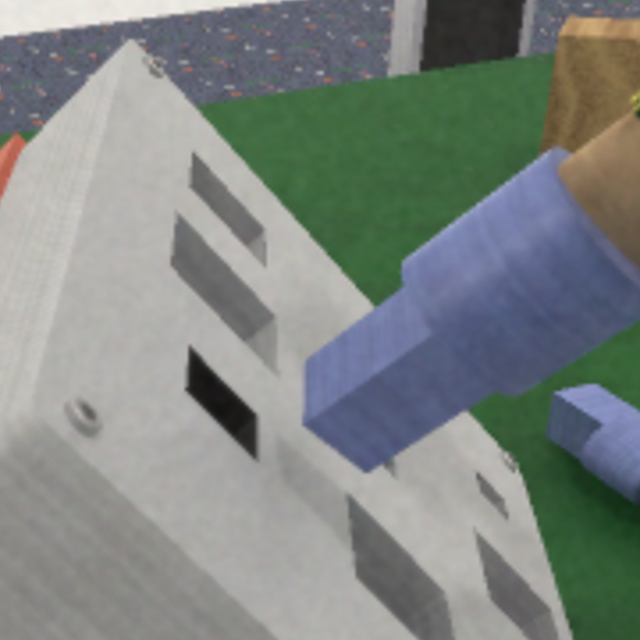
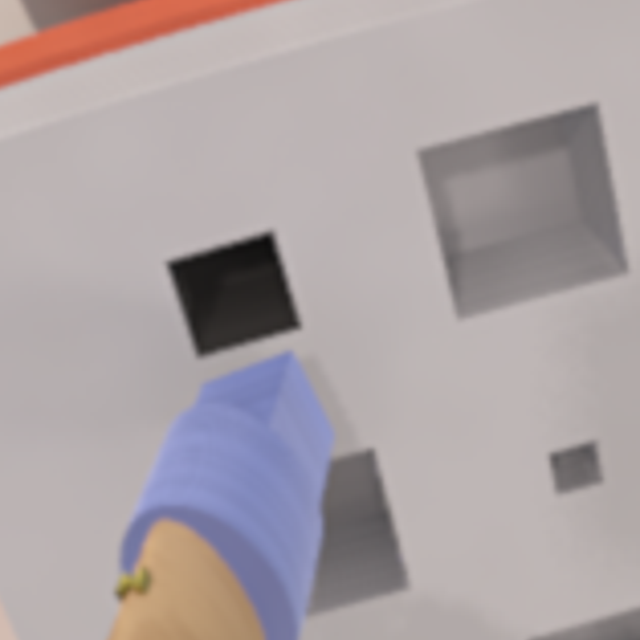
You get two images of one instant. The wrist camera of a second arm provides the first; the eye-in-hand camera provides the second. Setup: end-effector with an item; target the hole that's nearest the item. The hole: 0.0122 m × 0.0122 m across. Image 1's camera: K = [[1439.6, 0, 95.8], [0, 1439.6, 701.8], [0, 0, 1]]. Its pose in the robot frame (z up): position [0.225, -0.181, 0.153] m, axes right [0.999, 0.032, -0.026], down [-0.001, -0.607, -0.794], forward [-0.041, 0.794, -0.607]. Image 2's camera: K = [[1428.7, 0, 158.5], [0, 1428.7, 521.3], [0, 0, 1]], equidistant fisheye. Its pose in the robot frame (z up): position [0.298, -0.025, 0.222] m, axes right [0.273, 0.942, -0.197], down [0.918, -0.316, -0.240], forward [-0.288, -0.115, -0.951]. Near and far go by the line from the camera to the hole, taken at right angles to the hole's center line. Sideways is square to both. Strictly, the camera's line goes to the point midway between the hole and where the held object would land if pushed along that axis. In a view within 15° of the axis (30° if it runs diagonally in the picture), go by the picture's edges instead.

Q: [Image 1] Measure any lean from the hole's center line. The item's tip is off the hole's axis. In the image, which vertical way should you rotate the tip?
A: Down

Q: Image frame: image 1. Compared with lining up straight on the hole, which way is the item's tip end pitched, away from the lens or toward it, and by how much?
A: Away from the lens, 13.3°

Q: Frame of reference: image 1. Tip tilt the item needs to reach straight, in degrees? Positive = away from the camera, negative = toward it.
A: -13.3°

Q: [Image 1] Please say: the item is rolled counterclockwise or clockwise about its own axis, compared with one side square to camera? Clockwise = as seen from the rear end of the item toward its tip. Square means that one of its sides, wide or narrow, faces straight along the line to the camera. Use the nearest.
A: Counterclockwise

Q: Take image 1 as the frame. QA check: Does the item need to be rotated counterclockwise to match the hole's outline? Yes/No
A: No

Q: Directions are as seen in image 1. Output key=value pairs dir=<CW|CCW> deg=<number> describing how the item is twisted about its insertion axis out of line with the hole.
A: dir=CCW deg=10.9

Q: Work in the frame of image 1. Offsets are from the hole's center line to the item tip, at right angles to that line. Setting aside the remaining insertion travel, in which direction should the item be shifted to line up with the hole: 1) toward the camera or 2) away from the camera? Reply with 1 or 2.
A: 1

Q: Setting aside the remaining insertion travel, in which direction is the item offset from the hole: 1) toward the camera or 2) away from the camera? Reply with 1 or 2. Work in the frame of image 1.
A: 2

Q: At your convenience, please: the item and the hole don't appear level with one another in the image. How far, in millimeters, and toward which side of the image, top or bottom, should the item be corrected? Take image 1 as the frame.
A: Toward the top, 9.4 mm

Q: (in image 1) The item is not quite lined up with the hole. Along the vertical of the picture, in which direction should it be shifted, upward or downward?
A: Upward
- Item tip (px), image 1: (333, 418)
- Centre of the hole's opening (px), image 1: (223, 403)
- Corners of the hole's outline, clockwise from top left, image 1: (189, 345), (257, 415), (258, 463), (185, 390)
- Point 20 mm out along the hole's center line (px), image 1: (360, 288)
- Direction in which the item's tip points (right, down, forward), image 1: [-0.64, 0.39, 0.66]
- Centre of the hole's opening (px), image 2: (234, 295)
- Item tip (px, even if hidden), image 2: (269, 405)
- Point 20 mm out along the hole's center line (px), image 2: (250, 371)
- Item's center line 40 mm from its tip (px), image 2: (202, 626)
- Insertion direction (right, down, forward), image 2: [-0.03, -0.51, 0.86]
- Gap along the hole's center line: 8.0 mm
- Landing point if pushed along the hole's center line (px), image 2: (263, 374)
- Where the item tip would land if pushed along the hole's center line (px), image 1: (280, 460)
